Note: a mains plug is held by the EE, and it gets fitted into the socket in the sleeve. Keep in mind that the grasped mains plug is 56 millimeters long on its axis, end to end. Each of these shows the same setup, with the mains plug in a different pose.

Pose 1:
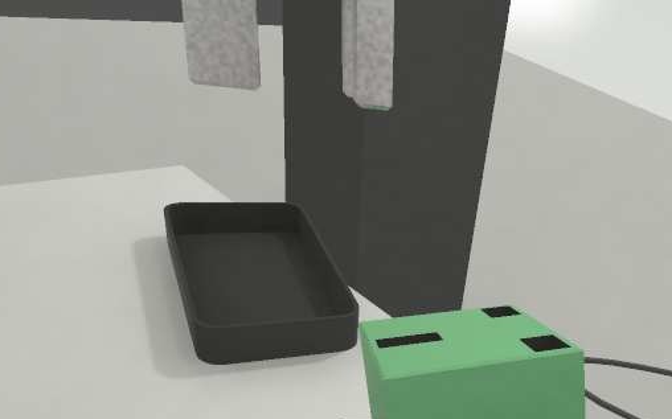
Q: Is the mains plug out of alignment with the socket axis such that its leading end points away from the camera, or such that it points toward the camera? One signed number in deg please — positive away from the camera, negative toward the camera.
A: 7
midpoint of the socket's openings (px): (459, 333)
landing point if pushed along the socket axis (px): (327, 340)
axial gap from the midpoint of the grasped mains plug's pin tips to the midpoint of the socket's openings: 34 mm

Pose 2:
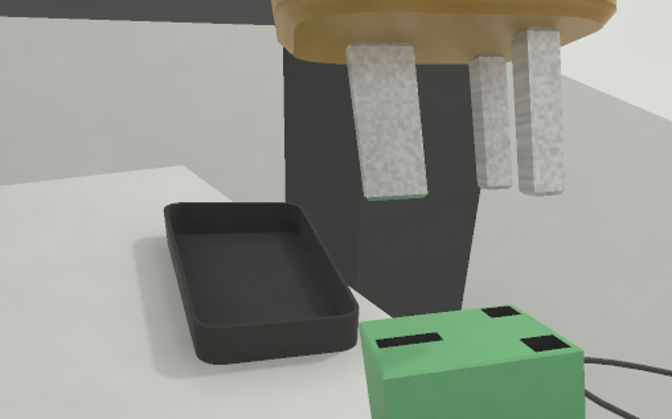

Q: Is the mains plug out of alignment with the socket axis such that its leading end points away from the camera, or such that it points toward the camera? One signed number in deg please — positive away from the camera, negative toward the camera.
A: 0

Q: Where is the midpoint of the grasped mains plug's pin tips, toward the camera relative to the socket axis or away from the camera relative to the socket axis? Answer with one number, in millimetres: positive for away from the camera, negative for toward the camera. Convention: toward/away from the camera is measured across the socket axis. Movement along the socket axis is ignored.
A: 0
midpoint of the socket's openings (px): (459, 333)
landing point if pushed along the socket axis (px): (462, 333)
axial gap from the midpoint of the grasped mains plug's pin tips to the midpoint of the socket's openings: 20 mm

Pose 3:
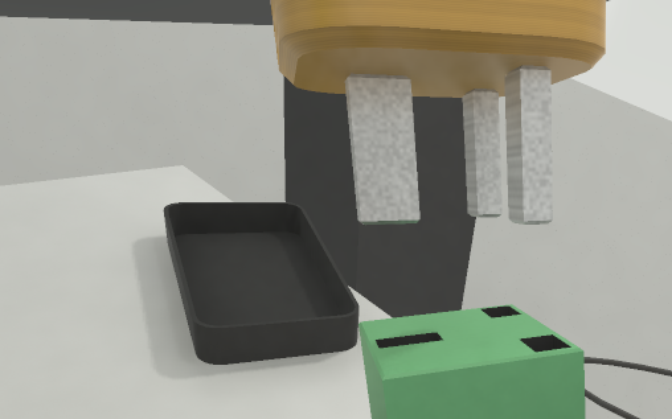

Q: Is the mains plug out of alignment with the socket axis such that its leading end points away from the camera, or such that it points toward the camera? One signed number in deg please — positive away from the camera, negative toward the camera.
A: -2

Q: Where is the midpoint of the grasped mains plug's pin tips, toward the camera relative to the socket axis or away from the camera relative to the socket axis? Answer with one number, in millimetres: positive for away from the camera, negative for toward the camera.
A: 2
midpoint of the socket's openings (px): (459, 333)
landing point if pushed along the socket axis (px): (452, 330)
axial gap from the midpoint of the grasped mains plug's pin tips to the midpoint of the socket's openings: 16 mm

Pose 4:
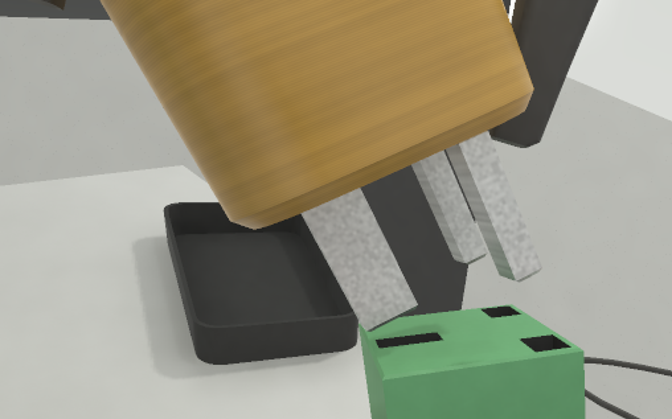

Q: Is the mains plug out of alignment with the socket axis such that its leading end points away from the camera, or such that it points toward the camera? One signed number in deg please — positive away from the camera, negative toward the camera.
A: 4

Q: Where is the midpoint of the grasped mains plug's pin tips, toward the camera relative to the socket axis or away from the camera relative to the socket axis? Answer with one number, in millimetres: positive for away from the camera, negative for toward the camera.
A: 0
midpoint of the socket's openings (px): (459, 333)
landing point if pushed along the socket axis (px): (441, 335)
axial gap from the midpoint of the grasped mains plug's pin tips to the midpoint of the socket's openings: 6 mm

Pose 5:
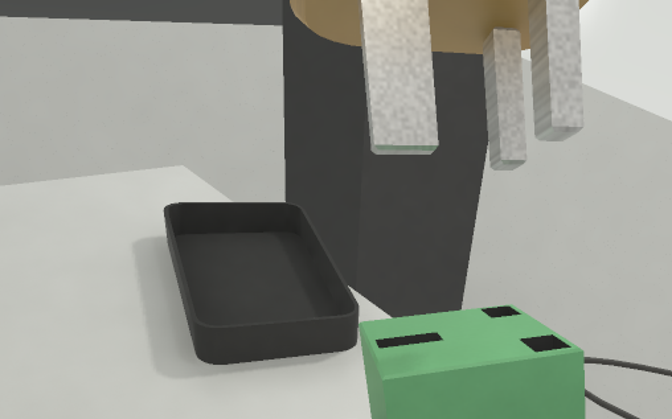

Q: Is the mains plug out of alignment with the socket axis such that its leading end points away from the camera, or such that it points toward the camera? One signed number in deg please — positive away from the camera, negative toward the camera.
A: -10

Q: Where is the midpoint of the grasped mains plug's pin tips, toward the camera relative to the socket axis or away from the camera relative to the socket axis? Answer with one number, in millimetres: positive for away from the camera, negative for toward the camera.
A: -3
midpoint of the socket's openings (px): (459, 333)
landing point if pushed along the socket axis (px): (477, 338)
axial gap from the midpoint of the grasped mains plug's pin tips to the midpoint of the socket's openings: 25 mm

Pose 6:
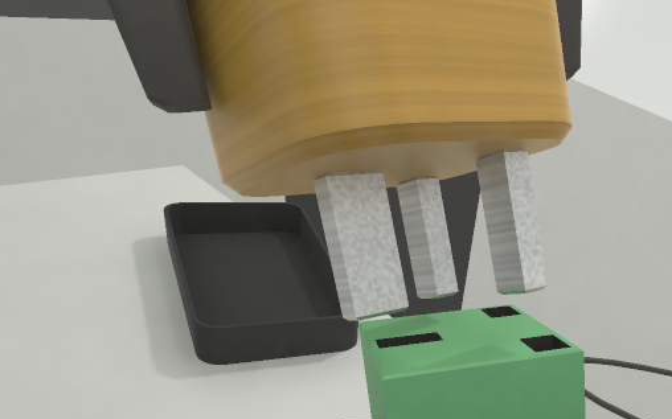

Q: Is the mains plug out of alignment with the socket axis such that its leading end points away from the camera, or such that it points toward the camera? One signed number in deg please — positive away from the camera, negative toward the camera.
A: -7

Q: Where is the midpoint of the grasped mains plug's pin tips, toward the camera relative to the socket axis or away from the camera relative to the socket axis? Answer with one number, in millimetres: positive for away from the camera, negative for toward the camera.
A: -1
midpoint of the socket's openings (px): (459, 333)
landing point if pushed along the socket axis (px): (427, 338)
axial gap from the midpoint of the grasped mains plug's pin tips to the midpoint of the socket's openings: 5 mm
